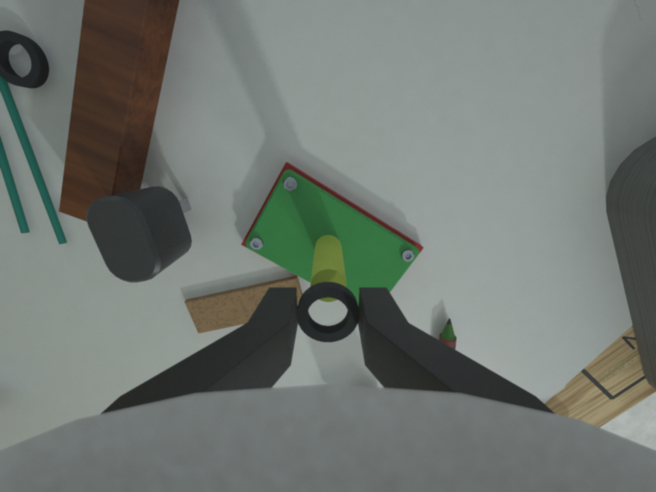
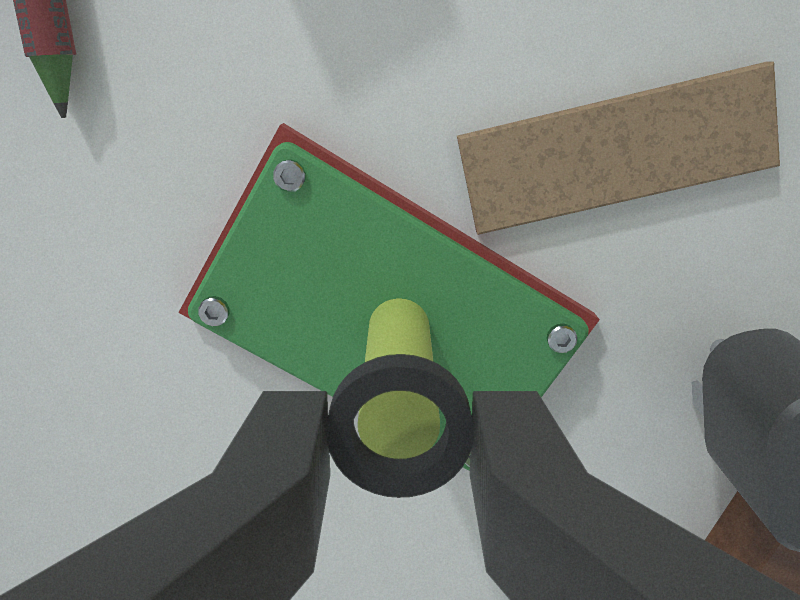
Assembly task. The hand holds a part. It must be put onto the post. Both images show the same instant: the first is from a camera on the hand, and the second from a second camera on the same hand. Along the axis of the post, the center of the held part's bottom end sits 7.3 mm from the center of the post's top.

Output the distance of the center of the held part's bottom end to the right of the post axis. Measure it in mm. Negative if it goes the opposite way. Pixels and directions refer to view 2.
0.2
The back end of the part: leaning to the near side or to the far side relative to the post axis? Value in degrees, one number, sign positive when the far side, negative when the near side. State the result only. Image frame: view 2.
0
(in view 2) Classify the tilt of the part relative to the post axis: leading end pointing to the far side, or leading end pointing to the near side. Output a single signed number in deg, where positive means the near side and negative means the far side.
0
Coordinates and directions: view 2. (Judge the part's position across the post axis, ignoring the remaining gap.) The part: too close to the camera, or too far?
Too close
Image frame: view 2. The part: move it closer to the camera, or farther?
Farther
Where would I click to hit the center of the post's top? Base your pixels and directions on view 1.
(328, 285)
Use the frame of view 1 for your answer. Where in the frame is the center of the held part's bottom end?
(327, 308)
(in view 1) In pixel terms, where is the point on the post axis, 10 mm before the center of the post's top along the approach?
(328, 298)
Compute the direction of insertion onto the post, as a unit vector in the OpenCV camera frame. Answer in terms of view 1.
[0.00, -0.32, 0.95]
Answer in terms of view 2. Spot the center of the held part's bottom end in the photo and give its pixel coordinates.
(399, 418)
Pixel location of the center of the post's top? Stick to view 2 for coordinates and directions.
(398, 425)
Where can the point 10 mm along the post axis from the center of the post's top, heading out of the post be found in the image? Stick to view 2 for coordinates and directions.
(398, 458)
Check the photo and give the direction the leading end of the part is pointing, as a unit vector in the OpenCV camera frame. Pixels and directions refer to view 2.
[0.00, -0.32, 0.95]
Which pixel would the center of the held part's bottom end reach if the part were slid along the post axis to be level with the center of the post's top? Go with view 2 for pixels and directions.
(399, 396)
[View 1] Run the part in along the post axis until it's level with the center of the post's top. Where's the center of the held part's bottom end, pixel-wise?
(327, 298)
